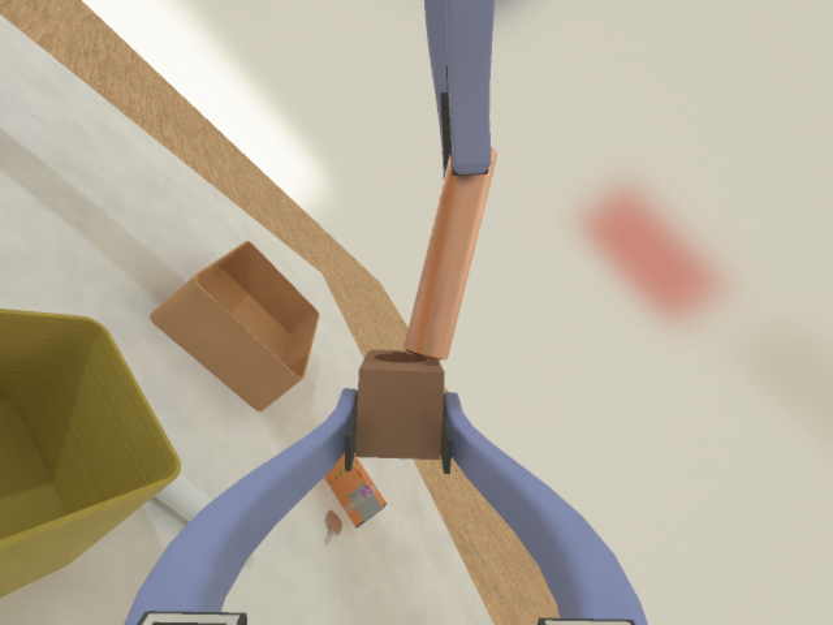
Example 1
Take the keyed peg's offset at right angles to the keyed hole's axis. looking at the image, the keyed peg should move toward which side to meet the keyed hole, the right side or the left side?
the left side
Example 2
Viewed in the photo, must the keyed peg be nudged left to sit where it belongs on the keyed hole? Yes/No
Yes
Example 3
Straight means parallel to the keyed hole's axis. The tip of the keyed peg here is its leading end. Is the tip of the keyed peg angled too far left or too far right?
Too far left
